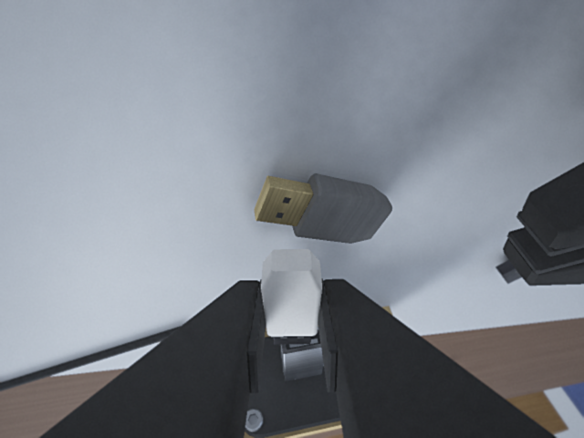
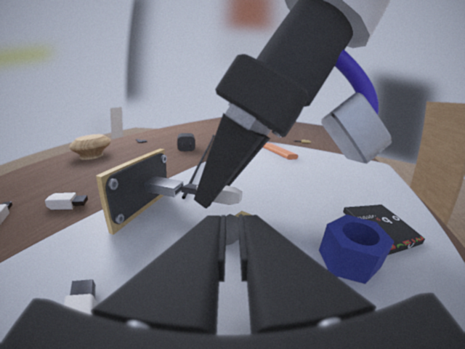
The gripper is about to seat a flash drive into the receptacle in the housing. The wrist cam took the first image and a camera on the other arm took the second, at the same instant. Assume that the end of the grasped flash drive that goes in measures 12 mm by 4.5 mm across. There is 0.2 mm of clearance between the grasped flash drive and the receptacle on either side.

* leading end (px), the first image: (292, 337)
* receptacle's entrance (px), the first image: (303, 339)
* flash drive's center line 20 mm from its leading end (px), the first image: (291, 307)
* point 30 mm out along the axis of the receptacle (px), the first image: (305, 291)
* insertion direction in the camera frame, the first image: [0.01, 0.70, 0.71]
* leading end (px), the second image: (185, 187)
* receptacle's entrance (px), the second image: (179, 189)
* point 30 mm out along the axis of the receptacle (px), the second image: (217, 196)
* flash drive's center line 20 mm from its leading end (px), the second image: (210, 192)
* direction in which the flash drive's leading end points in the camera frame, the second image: [-0.96, -0.14, 0.23]
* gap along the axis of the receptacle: 3.1 mm
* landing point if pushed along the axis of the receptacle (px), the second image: (181, 187)
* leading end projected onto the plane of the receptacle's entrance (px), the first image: (292, 341)

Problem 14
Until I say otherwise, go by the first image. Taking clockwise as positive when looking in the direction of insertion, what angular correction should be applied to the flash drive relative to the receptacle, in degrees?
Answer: -10°

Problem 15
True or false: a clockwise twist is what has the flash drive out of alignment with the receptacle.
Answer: True

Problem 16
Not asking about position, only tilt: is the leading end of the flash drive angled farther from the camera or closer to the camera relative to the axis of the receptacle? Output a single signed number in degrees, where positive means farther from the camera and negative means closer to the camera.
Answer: 0

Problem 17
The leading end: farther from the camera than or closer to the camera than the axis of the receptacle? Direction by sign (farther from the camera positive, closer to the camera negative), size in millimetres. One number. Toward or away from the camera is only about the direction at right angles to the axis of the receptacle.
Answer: -0.9

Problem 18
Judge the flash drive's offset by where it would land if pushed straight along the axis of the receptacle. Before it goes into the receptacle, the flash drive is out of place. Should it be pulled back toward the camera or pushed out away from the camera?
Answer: Pushed out

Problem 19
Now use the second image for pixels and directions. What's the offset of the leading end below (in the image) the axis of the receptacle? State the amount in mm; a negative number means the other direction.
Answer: -1.8

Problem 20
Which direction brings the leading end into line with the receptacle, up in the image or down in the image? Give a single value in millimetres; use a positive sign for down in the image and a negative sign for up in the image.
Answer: 1.8
